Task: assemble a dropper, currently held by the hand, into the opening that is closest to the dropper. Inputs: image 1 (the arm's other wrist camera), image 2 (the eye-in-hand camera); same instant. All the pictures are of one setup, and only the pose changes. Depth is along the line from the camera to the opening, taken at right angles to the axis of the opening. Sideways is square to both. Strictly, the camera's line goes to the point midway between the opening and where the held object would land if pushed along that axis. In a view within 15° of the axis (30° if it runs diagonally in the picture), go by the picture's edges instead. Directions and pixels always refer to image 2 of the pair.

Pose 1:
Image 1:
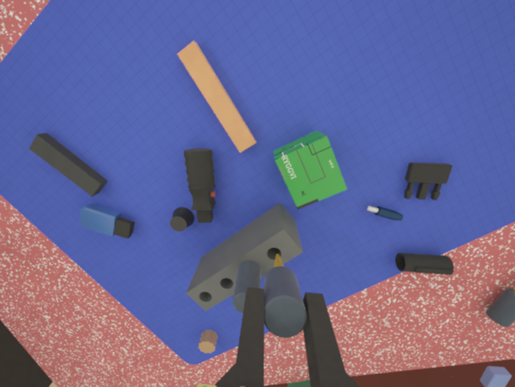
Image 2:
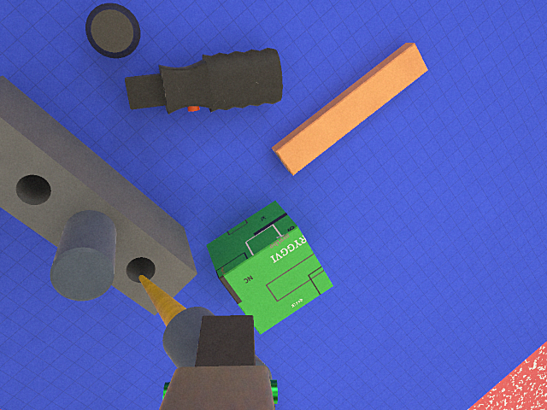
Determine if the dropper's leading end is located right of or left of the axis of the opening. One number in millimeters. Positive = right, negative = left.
0.0
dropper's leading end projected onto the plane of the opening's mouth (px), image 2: (141, 275)

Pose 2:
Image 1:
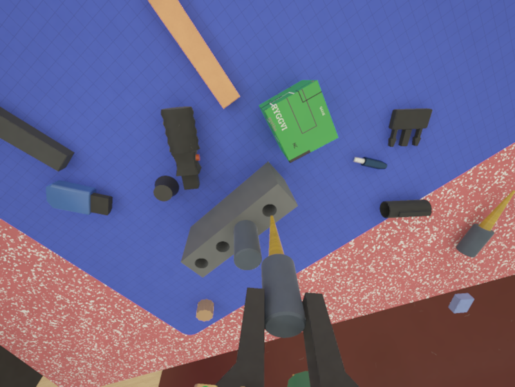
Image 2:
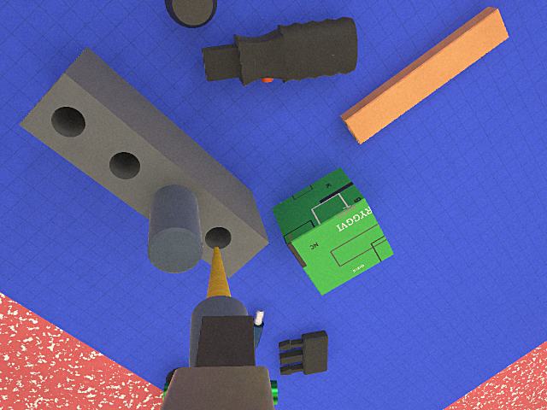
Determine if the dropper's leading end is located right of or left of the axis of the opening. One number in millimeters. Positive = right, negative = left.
-1.6
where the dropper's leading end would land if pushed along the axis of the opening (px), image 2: (215, 240)

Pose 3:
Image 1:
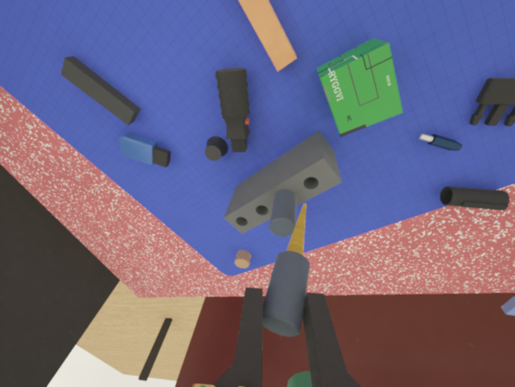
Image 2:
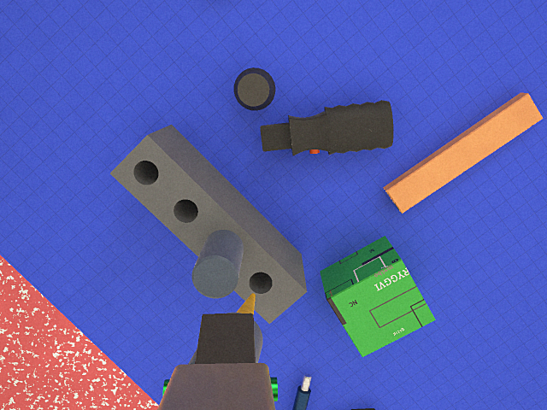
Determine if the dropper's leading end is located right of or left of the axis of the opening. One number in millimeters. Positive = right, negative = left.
-3.1
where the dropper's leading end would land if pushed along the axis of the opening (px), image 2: (255, 274)

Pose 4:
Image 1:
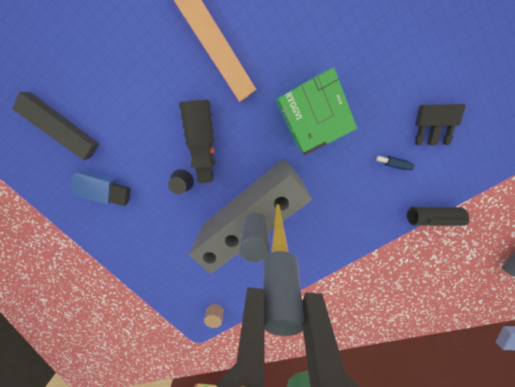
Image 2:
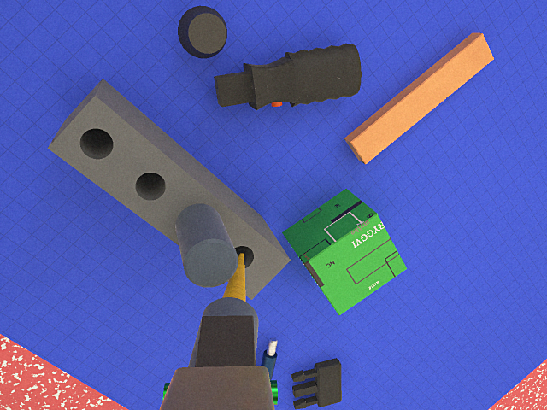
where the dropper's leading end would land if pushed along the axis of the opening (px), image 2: (240, 252)

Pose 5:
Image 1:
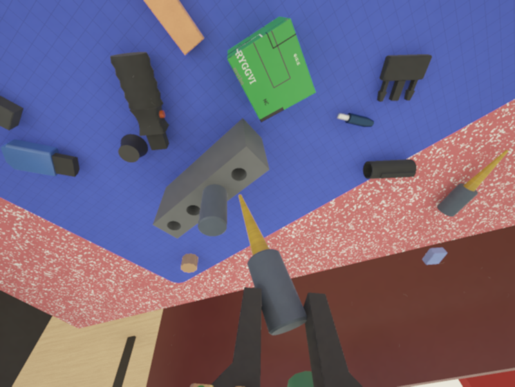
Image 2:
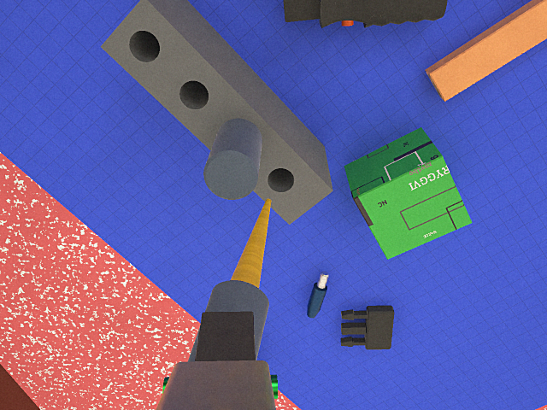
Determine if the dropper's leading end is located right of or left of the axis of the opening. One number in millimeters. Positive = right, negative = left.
-4.9
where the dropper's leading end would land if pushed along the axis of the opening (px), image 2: (270, 180)
